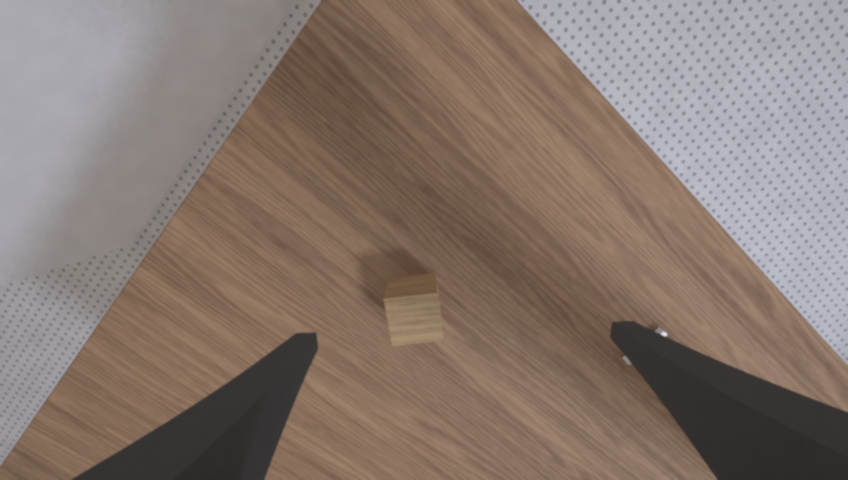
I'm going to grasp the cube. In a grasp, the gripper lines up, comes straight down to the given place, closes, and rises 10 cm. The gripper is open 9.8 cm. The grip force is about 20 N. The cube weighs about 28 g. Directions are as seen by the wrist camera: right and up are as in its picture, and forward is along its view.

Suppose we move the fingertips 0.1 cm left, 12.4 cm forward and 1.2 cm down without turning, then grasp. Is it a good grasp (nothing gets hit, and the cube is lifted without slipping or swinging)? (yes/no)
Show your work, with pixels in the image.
Open fingertips: [372, 302] and [509, 297]
Their height above the table: 2.1 cm
Way in: clear.
The fingers overlap it by 1.6 cm from their tips.
Width at the pads: 3.6 cm
Once gripped, the pads press on it head-on.
Weight: about 28 g
Center of mass: [415, 307], 0.6 cm horizontally from the middle of where it's gripped
The pads can hold that.
Answer: yes
